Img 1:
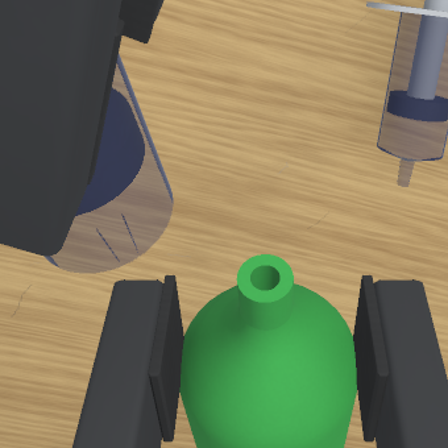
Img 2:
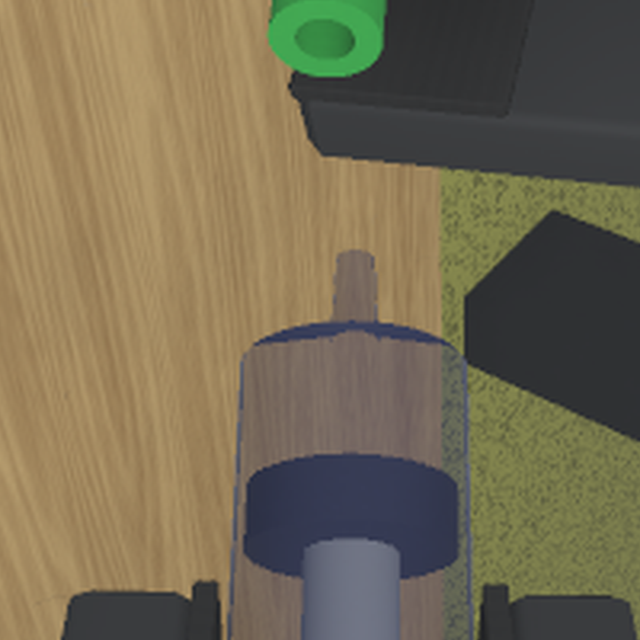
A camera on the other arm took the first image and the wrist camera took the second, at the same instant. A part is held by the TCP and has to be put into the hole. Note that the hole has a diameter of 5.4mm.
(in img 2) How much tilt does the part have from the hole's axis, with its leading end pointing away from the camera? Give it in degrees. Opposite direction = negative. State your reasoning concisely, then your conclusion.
If it were straight, the part would be seen about 57° from end-on
It's seen about 62° from end-on
Its tail end leans 62 - 57 = 5° away from the camera, so its leading end points towards the camera
Answer: -5
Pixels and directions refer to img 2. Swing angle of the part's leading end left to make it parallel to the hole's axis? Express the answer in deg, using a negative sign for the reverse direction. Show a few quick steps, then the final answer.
Leading end at (355, 258)
30 mm back along its center line: (351, 548)
If it were straight, that would be at (332, 537)
The difference has a component of 21.1 px right
At about 11.04 px/mm, that's 21.1 / 11.04 = 1.9 mm
Its tail end leans asin(1.9 / 30) = 4° that way, so its leading end points left
Answer: -4
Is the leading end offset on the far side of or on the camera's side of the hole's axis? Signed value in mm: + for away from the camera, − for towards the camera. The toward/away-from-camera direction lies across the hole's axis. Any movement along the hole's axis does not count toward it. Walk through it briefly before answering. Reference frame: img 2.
Img 2: leading end at (355, 258), hole at (325, 39)
Img 1: leading end at (127, 253), hole at (265, 277)
Let g be the gap along the axis, d the offset away from img 2's camera, and s the offset to the right in img 2
s ≈ 4.8 mm
In img 2 it looks 21.1 mm out along the axis: 0.75 g + 0.66 d - 0.02 s = 21.1
In img 1 it looks -23.6 mm across the axis (right is positive): -0.97 d - 0.24 s = -23.6
Solving: g = 7.9 mm, d = 23.1 mm
Answer: 23.1
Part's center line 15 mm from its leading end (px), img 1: (98, 201)
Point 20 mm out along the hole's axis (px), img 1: (262, 208)
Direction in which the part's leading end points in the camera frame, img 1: [0.11, 0.62, 0.77]
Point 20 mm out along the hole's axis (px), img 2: (305, 223)
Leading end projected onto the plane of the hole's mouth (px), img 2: (360, 194)
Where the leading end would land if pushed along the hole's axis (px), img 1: (135, 278)
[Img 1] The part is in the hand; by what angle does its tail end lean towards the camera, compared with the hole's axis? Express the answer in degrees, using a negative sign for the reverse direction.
1
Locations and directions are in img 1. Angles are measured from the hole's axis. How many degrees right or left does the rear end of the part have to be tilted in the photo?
6° right.
